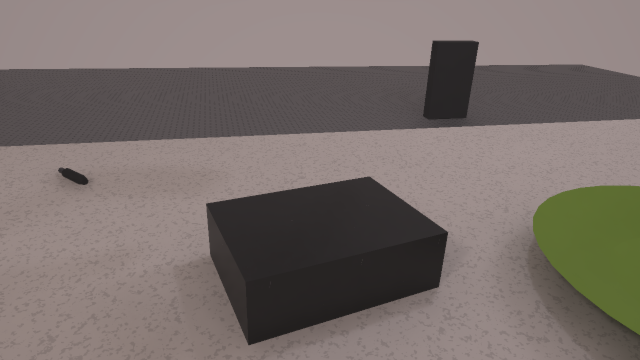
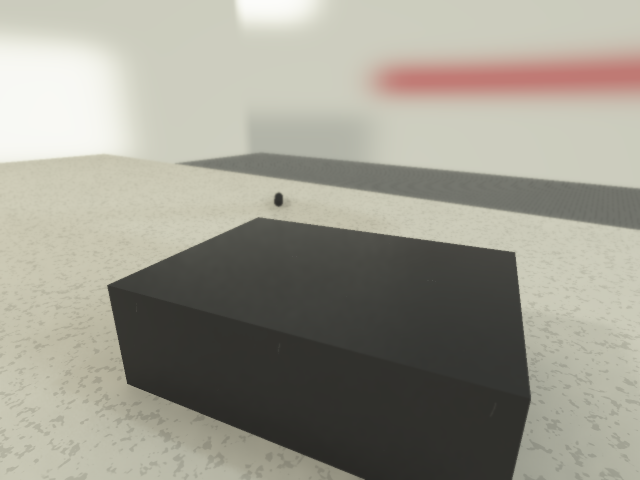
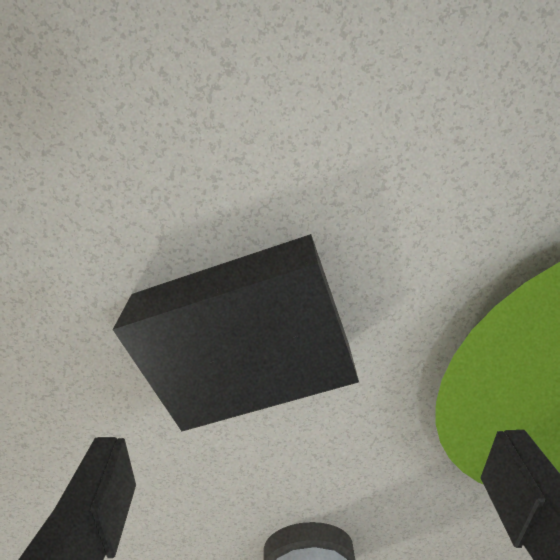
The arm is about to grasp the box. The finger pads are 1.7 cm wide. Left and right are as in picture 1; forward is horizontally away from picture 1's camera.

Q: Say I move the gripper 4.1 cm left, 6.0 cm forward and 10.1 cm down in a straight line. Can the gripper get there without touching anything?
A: Yes
